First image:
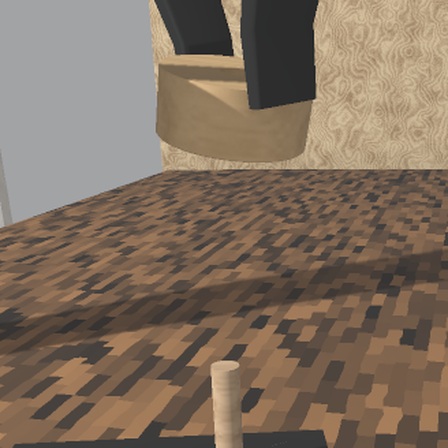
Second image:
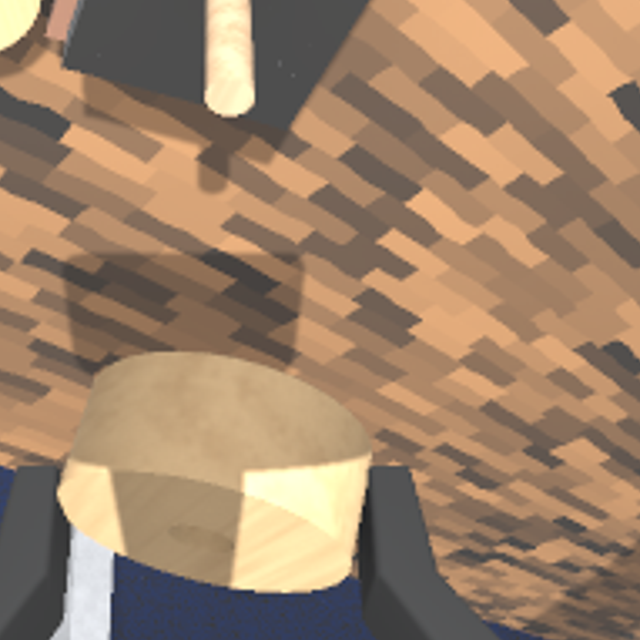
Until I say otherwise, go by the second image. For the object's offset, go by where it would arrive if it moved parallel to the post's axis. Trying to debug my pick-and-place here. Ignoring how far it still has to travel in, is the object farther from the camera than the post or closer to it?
Farther
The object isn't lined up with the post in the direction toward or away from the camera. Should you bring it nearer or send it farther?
Nearer
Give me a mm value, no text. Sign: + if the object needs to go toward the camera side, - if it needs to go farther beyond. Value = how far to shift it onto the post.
5
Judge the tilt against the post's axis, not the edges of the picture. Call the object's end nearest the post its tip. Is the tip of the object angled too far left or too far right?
Too far right
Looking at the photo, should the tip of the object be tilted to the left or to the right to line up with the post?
To the left.
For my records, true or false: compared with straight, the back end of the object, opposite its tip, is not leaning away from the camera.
False
